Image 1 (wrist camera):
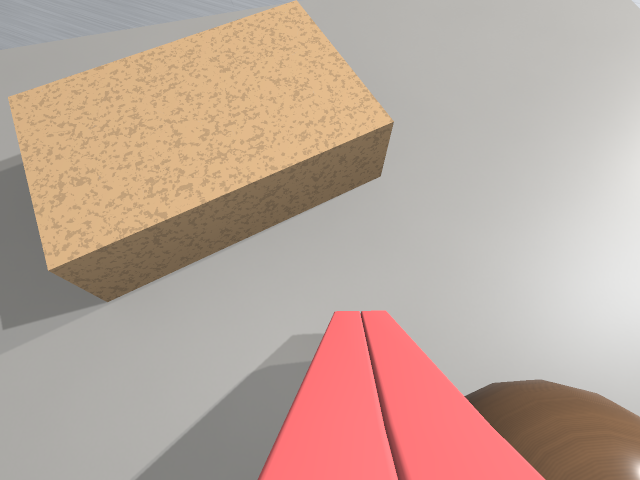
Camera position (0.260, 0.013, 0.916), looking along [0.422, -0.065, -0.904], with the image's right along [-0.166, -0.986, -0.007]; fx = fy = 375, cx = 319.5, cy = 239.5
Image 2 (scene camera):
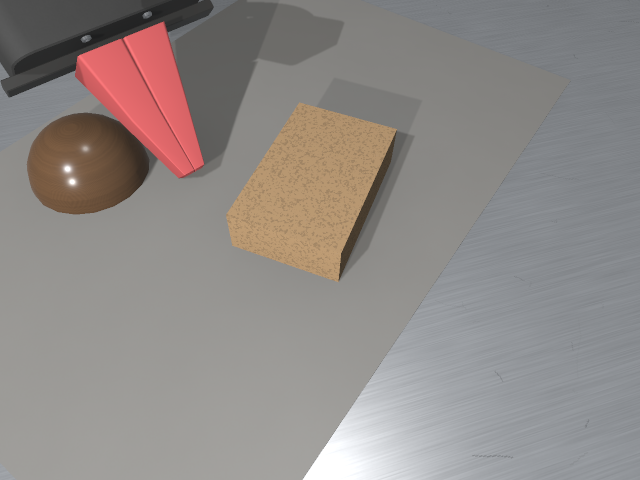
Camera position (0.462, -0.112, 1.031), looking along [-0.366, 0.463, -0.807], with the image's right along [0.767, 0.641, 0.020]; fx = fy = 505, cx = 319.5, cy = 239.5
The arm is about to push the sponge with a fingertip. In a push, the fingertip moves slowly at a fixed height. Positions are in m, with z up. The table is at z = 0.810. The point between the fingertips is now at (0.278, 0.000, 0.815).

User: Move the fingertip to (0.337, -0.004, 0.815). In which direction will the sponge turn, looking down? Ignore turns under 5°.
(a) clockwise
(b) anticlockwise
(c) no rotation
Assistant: b

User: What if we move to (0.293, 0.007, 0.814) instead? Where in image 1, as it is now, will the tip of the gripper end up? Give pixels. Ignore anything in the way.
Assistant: (321, 286)

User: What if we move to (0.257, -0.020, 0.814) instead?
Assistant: (453, 405)
